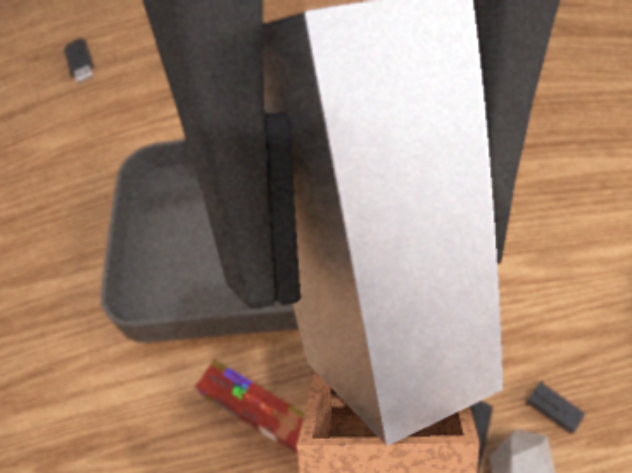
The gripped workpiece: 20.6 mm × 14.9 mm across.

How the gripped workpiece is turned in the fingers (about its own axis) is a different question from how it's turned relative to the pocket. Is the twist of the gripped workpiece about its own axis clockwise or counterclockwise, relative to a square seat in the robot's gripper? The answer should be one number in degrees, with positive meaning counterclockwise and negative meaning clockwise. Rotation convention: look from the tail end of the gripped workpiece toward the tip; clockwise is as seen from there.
1.7
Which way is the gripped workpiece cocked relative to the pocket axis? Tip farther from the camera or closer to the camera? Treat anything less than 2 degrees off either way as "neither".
Farther
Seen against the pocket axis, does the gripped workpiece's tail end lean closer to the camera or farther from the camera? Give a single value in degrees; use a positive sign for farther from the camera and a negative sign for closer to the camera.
-9.1
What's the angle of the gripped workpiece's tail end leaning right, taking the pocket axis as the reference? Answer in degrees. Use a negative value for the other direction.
-7.1
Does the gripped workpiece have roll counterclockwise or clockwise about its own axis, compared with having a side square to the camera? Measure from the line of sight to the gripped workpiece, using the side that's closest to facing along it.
Counterclockwise
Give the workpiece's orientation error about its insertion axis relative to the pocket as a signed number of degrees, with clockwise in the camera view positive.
-28.5°
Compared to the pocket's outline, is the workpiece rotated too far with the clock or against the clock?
against
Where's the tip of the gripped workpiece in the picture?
(398, 375)
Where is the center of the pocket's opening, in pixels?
(387, 391)
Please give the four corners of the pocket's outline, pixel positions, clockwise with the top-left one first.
(328, 357), (444, 355), (463, 435), (312, 438)
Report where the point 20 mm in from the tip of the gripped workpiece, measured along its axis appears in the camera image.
(372, 214)
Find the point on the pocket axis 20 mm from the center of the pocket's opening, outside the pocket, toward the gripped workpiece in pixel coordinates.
(383, 225)
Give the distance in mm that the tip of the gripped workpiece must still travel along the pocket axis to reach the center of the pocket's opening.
2 mm
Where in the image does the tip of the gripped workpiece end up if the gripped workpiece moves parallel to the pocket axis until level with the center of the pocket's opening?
(398, 392)
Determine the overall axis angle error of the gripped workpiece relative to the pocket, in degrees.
11.5
